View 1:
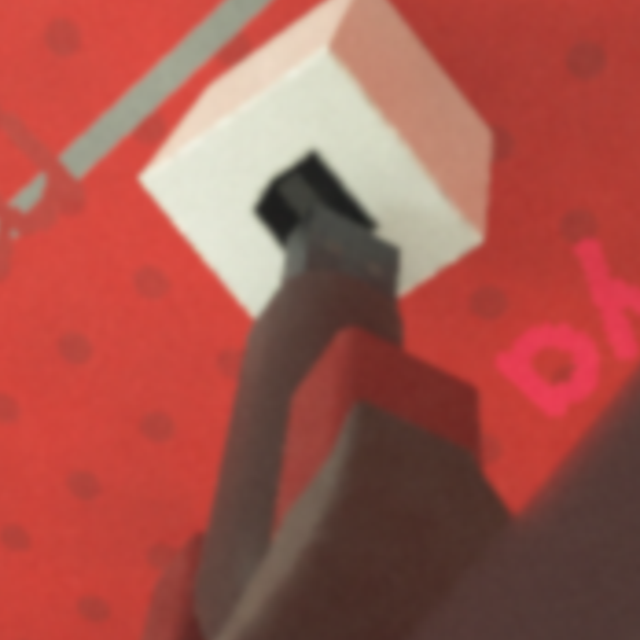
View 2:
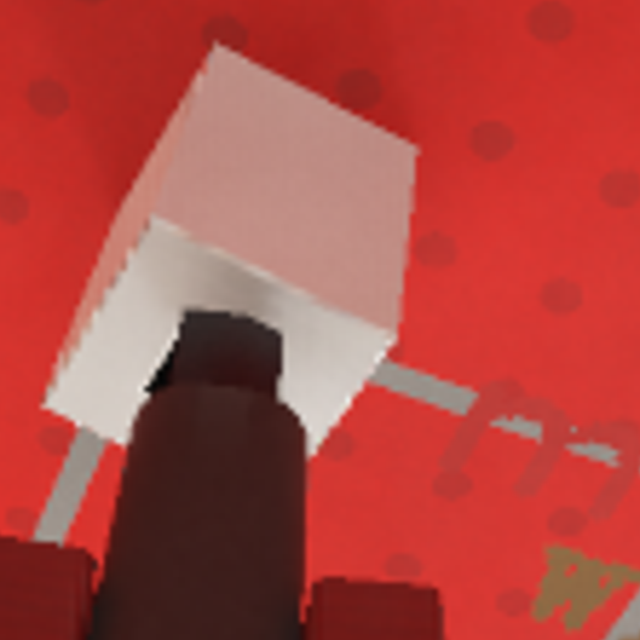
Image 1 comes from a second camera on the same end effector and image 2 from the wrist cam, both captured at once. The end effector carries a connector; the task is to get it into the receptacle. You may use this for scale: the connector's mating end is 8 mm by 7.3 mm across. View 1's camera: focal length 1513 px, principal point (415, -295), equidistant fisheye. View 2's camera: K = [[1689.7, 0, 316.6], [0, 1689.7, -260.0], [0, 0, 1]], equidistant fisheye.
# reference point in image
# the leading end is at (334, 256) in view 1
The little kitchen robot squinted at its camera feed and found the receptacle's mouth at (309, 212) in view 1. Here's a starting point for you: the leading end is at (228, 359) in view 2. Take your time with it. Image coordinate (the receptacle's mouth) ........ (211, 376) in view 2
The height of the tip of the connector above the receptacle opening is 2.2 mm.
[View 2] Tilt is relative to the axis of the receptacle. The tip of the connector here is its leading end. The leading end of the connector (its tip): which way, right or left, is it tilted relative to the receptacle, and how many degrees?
Left, 4°
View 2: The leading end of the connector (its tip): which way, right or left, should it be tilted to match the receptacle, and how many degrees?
Right, 4°
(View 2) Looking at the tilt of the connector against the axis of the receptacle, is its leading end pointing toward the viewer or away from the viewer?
Away
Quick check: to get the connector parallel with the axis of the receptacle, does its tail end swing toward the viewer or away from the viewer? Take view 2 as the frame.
Away
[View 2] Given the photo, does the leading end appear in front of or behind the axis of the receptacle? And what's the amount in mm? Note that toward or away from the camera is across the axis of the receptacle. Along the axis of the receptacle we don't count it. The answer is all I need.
In front, 3.7 mm
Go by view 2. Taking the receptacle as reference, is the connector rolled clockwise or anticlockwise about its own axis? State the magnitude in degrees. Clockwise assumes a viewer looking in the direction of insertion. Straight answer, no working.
Anticlockwise, 21 deg
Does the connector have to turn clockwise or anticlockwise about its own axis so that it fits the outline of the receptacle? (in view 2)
Clockwise
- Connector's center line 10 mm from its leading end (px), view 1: (327, 321)
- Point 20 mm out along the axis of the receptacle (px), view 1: (269, 311)
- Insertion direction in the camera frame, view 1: [0.07, -0.02, 1.00]
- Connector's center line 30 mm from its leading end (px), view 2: (199, 613)
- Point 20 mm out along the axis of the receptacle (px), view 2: (164, 553)
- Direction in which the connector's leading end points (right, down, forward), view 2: [0.01, -0.15, 0.99]
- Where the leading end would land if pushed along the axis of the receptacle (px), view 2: (233, 342)
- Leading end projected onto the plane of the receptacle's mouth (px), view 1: (338, 246)
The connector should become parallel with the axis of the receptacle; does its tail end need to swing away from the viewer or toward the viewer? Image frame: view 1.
Toward
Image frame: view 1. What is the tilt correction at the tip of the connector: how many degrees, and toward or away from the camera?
6° away from the camera
